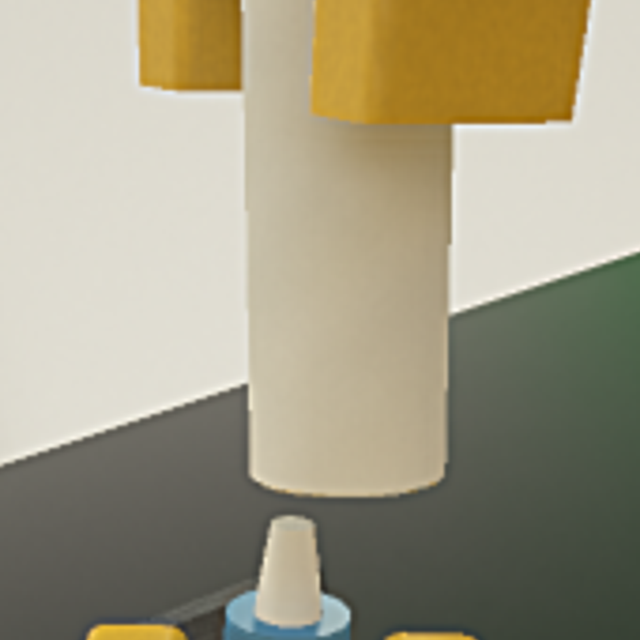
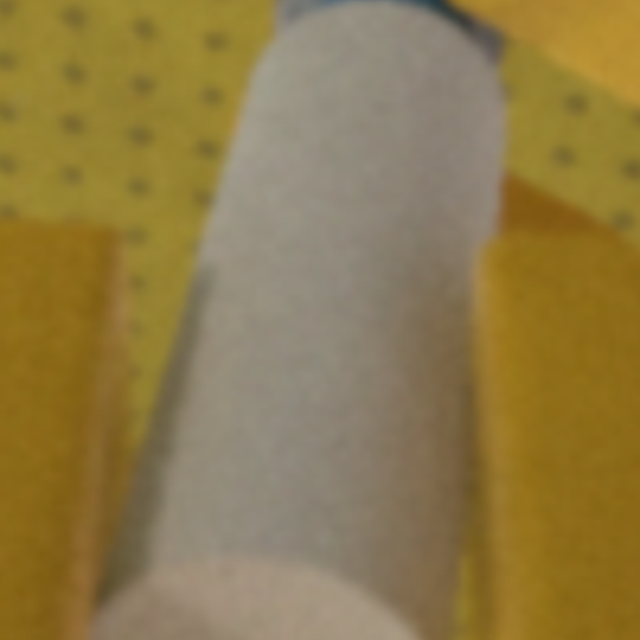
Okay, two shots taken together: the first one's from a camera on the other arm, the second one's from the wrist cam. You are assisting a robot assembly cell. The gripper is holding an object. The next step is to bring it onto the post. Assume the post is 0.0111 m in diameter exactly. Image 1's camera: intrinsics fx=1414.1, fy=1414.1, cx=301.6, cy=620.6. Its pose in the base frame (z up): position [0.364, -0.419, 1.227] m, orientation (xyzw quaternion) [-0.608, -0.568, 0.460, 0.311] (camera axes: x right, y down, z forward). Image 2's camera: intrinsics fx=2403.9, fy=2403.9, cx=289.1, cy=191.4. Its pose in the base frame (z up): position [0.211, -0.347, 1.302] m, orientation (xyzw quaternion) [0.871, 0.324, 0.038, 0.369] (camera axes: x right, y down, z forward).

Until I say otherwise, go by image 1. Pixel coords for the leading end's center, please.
(347, 475)

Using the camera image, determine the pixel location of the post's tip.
(292, 523)

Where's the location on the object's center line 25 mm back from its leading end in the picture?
(348, 145)

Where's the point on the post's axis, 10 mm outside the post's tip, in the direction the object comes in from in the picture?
(298, 398)

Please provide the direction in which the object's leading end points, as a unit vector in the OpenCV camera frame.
[0.01, 0.95, 0.32]

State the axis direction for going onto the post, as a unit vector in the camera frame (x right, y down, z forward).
[-0.05, 0.91, 0.41]

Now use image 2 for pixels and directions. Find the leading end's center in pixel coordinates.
(376, 114)

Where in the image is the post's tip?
(396, 179)

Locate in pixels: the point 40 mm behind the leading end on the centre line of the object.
(292, 533)

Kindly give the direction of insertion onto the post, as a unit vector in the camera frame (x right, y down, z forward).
[0.02, -0.51, 0.86]

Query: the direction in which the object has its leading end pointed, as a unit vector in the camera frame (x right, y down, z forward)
[0.13, -0.50, 0.86]

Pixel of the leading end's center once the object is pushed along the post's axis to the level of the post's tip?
(376, 93)

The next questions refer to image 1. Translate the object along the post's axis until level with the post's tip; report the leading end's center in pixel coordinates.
(345, 506)

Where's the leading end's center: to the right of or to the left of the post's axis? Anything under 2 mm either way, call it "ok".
right

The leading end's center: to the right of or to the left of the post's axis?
right

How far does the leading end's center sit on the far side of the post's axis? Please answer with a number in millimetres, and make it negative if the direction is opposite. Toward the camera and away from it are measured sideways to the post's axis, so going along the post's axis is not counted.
4.6

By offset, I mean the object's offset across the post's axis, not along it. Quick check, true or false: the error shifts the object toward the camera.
False

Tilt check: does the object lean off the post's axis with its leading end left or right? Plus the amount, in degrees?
right, 3°

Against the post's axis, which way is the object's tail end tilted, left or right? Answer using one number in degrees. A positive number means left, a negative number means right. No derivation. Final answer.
3

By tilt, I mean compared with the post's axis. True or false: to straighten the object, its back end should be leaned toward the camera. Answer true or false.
true

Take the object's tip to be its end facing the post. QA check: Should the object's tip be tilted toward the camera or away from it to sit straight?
The tip should be tilted 5° away from the camera.

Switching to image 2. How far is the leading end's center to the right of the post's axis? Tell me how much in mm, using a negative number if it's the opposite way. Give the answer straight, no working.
-1.1

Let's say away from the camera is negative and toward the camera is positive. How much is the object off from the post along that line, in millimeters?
+6.1 mm

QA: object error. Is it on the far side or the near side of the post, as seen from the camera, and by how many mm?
Near side, 6.1 mm
